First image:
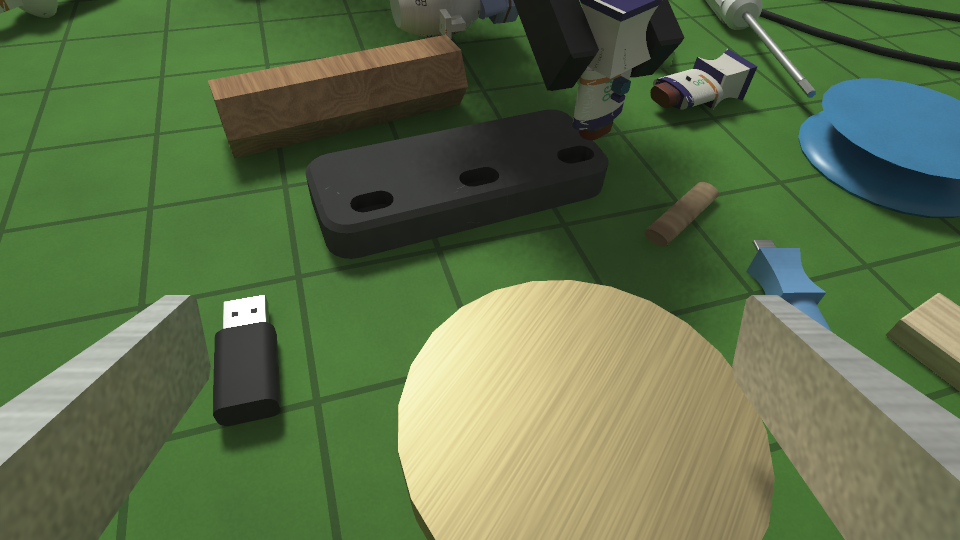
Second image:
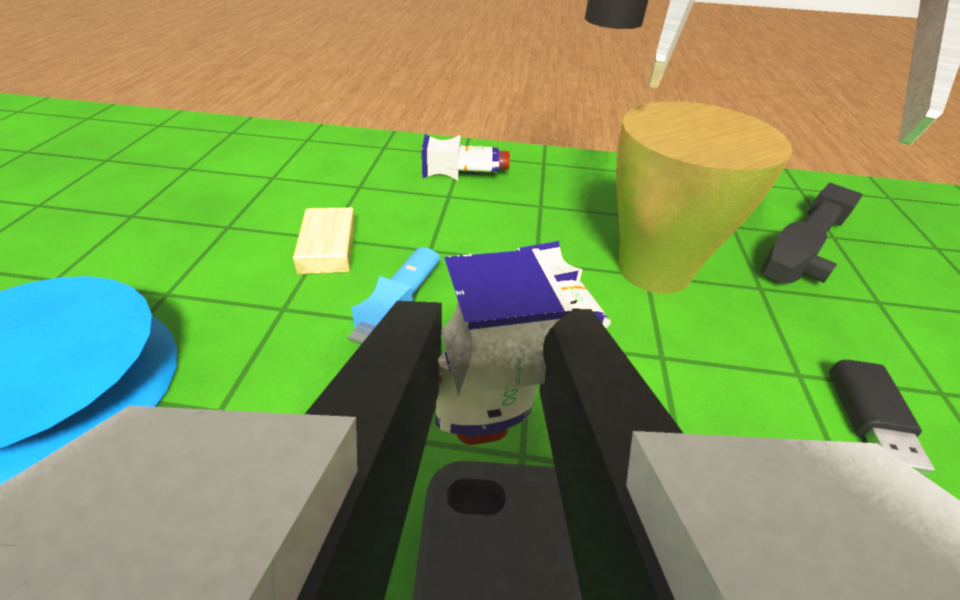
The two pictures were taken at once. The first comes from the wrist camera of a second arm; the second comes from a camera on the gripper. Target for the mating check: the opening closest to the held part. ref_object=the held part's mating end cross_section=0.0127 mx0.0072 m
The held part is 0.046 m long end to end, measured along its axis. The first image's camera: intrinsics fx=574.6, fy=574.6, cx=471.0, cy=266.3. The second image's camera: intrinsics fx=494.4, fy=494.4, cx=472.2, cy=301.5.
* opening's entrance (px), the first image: (575, 154)
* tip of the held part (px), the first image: (595, 131)
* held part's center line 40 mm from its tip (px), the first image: (617, 14)
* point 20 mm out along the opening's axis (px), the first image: (585, 106)
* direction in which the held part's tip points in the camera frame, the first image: [0.00, 0.66, 0.75]
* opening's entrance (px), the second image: (476, 496)
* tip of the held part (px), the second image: (481, 430)
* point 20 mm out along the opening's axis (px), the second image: (480, 452)
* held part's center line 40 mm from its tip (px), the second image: (501, 307)
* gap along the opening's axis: 1.56 cm
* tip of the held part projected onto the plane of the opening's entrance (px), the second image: (478, 464)
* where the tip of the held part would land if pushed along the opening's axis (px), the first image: (586, 168)

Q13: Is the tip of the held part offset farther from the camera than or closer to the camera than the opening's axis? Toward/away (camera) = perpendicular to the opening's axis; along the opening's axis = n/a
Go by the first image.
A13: closer

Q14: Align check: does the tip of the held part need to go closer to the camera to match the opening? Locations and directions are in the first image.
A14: no

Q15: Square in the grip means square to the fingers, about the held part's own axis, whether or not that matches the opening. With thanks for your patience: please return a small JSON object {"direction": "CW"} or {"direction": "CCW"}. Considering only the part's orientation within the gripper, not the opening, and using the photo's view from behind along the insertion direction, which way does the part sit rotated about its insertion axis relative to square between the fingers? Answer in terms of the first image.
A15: {"direction": "CCW"}

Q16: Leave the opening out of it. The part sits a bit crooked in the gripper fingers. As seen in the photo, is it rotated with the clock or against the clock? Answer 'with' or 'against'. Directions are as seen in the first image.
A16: against

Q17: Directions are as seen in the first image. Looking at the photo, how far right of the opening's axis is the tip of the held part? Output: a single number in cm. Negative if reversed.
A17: 0.50

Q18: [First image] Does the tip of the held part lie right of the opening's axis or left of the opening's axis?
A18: right

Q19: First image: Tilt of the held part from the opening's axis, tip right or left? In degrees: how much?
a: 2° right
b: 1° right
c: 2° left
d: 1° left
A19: a

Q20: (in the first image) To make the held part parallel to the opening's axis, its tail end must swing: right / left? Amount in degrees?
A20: right, 2°

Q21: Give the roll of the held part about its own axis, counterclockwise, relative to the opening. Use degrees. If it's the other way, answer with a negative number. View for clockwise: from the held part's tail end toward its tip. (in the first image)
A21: 17

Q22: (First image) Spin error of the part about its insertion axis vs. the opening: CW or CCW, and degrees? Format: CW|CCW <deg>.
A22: CCW 17

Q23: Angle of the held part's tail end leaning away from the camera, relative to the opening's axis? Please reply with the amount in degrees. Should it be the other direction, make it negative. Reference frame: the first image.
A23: -1

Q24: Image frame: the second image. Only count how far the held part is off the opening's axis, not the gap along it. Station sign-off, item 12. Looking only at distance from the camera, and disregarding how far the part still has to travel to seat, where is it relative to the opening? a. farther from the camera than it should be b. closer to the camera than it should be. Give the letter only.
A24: a

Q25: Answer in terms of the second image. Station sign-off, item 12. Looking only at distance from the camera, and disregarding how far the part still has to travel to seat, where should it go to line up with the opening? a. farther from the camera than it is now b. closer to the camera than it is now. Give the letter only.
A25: b
